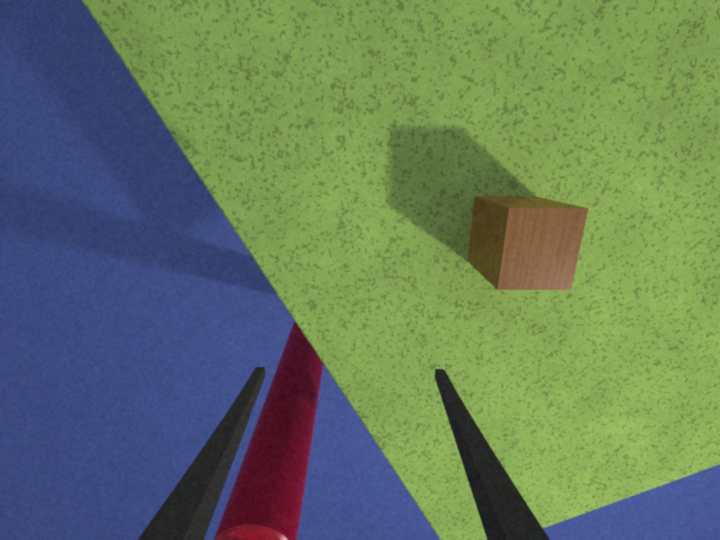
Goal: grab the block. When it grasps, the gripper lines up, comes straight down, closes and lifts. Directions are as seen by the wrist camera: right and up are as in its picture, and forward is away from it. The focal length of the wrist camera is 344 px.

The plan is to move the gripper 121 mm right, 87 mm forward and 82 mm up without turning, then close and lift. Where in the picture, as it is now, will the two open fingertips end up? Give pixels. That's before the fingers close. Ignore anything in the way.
(463, 222) and (573, 224)

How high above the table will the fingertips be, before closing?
28 mm

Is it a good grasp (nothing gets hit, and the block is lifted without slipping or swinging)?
Yes.
